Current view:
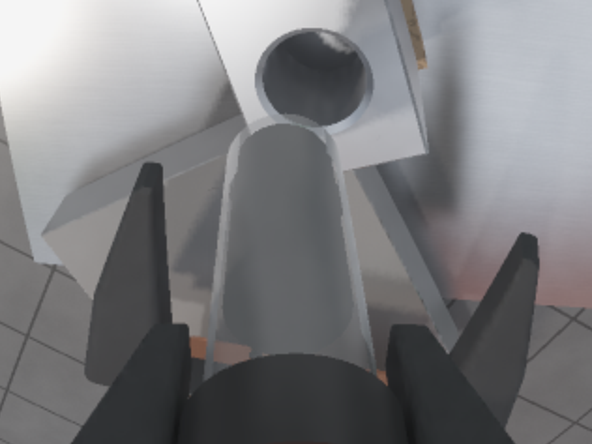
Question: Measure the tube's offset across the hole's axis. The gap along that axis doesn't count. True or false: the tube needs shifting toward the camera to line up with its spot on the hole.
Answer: True
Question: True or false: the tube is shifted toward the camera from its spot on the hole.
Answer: False
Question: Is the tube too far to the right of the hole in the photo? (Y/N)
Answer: N
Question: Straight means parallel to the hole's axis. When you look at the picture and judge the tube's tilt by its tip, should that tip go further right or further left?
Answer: The tip should go further right.
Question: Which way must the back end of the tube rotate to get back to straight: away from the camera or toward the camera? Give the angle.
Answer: Away from the camera, 3.6°
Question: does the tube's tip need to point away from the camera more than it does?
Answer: no
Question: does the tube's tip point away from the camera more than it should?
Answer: yes
